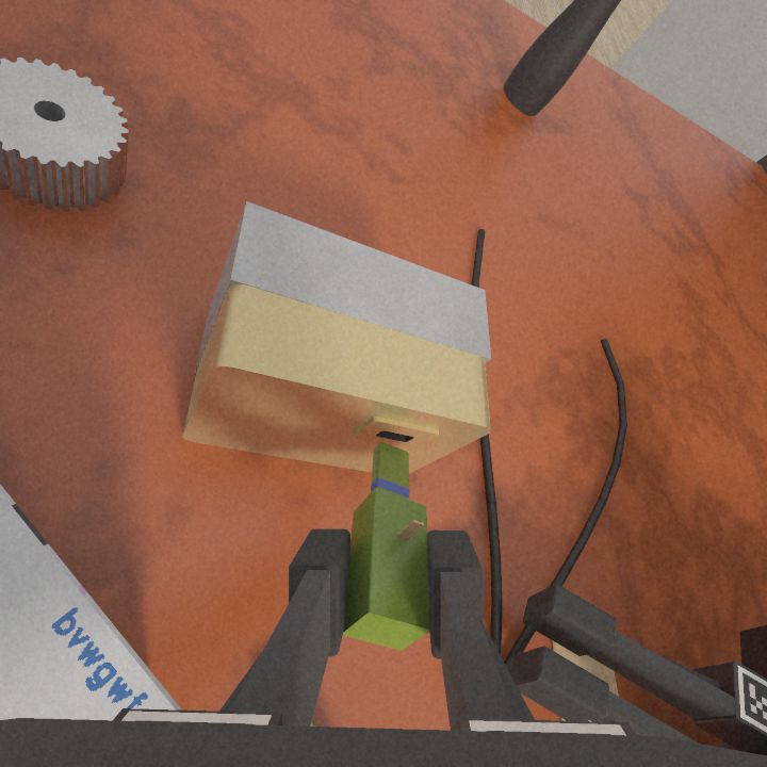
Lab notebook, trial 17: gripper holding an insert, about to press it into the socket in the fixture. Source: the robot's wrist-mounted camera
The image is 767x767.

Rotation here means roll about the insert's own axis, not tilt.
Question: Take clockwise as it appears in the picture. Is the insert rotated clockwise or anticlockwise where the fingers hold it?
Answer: clockwise

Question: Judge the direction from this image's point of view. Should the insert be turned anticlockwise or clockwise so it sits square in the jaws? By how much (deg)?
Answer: anticlockwise, 30.5 degrees
